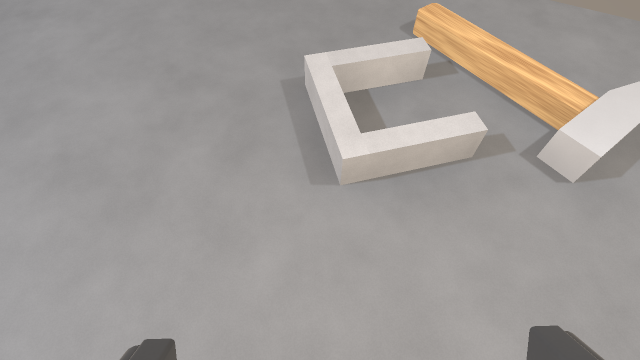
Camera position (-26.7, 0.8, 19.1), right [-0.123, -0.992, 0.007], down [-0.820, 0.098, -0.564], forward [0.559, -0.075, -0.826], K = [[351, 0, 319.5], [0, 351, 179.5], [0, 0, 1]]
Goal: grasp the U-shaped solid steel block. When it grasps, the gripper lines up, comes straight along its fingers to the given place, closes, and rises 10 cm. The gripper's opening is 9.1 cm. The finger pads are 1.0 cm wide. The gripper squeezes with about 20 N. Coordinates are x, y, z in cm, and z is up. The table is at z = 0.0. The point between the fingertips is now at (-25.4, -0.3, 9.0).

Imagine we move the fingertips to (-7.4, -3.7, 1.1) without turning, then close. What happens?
It's held firmly, and lifts cleanly.

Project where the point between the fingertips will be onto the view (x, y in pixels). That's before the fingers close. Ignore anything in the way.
(347, 97)

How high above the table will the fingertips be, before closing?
1.1 cm
